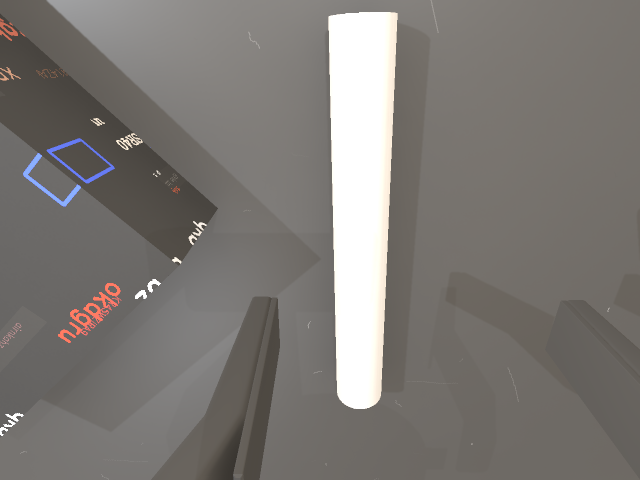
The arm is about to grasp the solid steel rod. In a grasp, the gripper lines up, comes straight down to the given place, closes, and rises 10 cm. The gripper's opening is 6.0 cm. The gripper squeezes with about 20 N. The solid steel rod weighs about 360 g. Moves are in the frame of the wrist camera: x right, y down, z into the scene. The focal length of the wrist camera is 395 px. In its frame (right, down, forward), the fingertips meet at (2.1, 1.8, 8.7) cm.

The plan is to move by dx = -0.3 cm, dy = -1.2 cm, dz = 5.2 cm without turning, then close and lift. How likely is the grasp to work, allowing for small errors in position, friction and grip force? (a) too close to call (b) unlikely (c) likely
b

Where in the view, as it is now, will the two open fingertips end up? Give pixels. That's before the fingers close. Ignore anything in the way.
(285, 258) and (456, 260)

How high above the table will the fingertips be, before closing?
1.9 cm

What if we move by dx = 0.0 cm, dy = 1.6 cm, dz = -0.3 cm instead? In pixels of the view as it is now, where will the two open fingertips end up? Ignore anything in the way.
(277, 401) and (561, 405)

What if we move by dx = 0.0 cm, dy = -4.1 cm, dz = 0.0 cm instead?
(279, 136) and (551, 138)

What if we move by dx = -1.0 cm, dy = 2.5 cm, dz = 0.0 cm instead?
(232, 434) and (504, 438)
